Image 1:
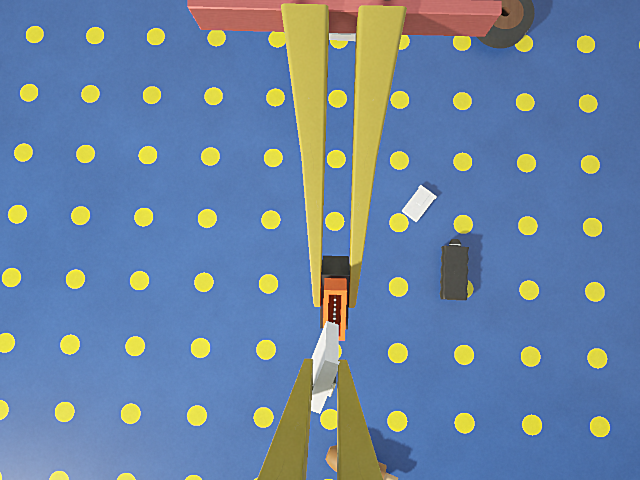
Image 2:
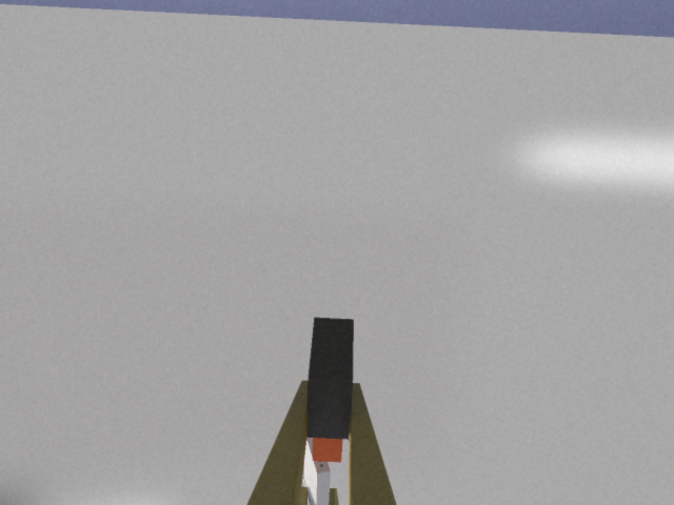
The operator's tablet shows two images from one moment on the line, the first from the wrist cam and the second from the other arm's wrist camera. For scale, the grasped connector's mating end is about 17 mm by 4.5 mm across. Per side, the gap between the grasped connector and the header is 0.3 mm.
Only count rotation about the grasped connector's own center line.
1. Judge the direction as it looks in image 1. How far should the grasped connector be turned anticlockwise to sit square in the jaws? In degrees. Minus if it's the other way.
18
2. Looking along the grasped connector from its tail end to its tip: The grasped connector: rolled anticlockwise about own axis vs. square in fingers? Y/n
No
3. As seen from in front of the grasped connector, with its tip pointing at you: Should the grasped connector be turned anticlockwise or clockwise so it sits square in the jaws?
Clockwise
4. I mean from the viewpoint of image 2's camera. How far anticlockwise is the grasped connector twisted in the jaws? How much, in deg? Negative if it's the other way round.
18
